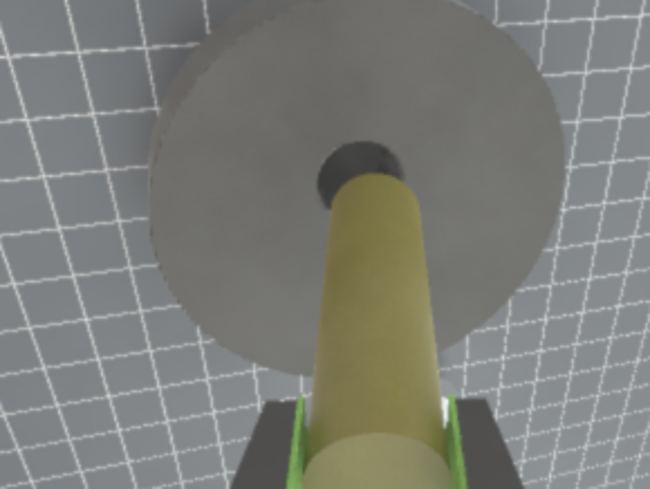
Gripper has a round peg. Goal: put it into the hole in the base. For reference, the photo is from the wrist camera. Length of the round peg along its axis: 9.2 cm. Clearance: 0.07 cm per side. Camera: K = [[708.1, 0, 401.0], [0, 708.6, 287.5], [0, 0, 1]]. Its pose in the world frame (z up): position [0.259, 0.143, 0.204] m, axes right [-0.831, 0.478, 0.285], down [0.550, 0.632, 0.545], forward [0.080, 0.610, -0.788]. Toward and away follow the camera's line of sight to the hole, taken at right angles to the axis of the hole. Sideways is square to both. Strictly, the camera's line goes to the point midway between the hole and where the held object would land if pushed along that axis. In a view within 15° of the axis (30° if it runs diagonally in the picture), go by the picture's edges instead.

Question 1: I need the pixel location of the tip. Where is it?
[375, 214]
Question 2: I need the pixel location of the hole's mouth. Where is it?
[360, 182]
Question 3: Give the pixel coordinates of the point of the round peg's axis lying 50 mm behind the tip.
[376, 327]
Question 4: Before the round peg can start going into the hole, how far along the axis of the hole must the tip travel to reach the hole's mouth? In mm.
21 mm
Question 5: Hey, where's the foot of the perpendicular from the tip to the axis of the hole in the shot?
[378, 216]
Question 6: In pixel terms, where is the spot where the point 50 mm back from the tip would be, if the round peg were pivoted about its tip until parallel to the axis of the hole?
[436, 325]
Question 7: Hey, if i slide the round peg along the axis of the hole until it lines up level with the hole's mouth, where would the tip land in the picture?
[356, 180]
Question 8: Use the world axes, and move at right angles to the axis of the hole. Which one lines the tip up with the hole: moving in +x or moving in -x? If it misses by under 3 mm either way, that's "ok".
ok
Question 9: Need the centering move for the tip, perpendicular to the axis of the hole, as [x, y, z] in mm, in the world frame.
[-0.5, 1.1, 0.0]
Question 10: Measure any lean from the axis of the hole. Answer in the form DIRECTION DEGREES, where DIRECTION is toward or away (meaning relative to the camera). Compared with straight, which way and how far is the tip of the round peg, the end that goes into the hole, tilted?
away 7
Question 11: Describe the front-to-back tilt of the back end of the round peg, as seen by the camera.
Leaning toward the camera
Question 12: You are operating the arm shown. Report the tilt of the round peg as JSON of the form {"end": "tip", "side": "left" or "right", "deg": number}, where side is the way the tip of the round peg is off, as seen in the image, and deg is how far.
{"end": "tip", "side": "right", "deg": 13}
